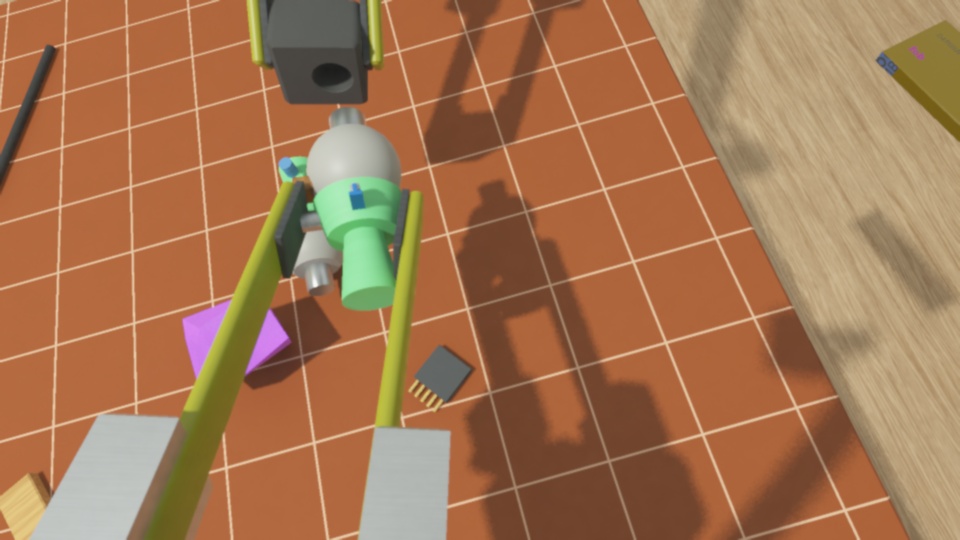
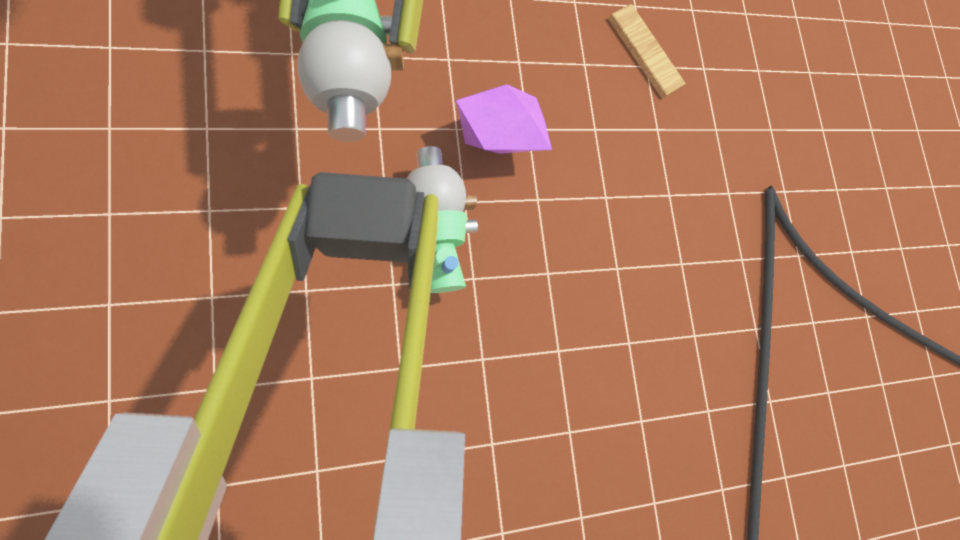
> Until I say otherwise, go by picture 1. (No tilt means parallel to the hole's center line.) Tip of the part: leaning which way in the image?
Left
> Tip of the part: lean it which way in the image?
Right
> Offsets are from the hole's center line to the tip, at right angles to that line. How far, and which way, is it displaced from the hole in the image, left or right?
5 mm right
